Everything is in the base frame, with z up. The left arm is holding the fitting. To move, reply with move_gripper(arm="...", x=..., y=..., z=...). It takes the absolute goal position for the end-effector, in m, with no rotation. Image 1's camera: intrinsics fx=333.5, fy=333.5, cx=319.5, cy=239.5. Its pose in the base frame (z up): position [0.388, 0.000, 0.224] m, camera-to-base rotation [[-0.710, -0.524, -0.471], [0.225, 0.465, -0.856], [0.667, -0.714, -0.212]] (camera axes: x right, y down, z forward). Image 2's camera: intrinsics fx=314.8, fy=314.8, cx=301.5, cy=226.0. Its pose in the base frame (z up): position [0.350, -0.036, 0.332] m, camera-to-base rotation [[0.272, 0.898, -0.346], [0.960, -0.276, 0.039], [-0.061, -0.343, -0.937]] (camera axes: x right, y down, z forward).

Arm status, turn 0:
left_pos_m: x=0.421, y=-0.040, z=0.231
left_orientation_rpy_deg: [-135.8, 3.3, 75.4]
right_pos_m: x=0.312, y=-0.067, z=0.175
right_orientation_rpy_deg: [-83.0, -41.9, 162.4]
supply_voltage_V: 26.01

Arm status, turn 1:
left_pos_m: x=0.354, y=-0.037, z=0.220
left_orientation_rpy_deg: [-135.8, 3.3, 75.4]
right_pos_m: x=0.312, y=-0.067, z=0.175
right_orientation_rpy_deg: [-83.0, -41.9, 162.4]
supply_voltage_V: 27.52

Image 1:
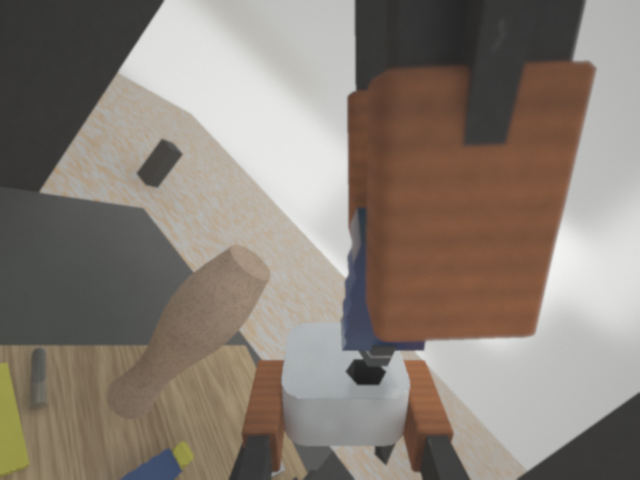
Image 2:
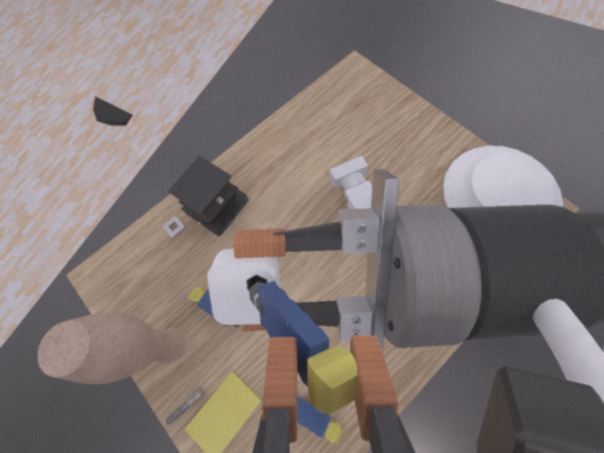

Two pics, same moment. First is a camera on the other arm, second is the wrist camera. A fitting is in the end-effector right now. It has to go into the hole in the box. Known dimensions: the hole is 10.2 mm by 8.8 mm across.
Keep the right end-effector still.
move_gripper(arm="right", x=0.312, y=-0.067, z=0.175)
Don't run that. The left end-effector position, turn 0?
x=0.421, y=-0.040, z=0.231
